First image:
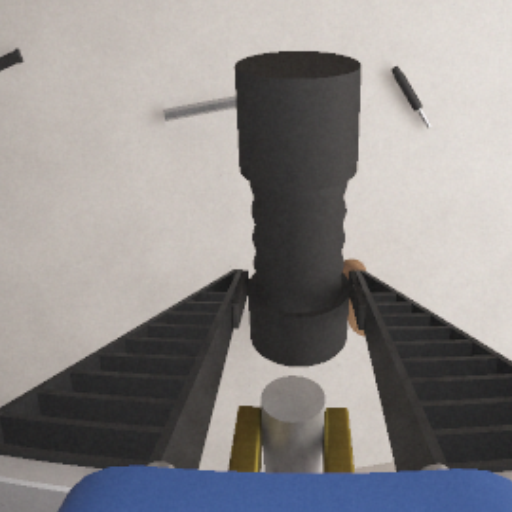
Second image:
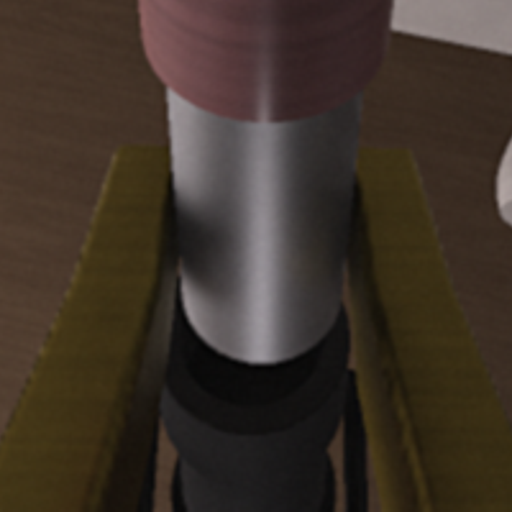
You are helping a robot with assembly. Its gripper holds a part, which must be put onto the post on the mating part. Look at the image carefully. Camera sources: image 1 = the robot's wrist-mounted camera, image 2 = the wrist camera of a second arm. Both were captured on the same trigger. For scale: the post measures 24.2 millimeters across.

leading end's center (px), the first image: (298, 334)
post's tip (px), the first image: (293, 398)
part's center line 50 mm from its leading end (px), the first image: (298, 208)
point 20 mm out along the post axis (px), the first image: (293, 359)
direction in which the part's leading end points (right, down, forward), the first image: [0.01, 0.87, 0.49]
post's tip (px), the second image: (262, 285)
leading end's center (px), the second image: (251, 333)
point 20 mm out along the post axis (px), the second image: (261, 350)
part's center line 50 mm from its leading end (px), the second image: (253, 457)
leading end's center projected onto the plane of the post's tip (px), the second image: (251, 247)
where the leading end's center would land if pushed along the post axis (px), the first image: (298, 386)

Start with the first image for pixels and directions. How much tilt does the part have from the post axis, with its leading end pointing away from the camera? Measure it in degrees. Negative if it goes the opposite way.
0

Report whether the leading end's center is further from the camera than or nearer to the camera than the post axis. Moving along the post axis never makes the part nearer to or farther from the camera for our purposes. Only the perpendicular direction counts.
further

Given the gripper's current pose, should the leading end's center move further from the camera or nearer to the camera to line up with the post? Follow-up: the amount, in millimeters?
nearer, 6.3 mm

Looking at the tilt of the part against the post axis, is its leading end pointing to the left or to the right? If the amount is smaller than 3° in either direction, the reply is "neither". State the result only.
neither
